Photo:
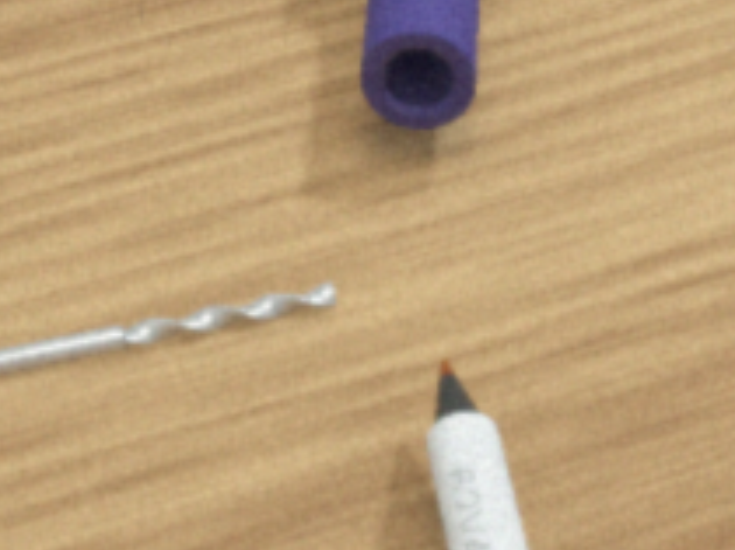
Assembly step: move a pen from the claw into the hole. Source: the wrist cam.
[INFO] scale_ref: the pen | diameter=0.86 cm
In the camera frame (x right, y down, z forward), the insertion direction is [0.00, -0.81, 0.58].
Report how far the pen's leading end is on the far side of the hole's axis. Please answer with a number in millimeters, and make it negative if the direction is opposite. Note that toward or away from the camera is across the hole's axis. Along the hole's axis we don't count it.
3.4
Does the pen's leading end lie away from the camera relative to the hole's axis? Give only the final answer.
yes
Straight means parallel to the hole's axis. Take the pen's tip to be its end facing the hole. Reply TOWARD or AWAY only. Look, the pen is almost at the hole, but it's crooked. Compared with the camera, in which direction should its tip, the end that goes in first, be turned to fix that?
TOWARD
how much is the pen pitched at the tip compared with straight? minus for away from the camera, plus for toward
-3°
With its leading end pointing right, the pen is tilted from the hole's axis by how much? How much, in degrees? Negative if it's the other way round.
-11
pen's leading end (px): [444, 362]
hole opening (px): [418, 82]
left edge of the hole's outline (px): [382, 79]
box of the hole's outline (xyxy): [382, 52, 453, 111]
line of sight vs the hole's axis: 37°
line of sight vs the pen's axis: 45°
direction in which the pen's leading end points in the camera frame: [-0.20, -0.78, 0.59]
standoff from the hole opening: 50.0 mm
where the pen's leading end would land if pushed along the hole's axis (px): [455, 105]
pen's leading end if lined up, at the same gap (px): [401, 340]
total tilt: 12°
